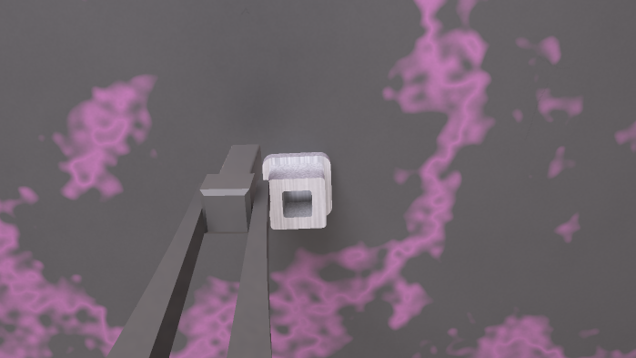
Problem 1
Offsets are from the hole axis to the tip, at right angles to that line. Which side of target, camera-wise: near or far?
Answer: Near.
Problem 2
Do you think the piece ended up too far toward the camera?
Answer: Yes
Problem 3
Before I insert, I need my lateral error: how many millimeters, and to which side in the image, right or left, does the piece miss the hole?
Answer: 14.1 mm, left
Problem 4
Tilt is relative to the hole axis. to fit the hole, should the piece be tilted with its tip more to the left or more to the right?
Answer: left
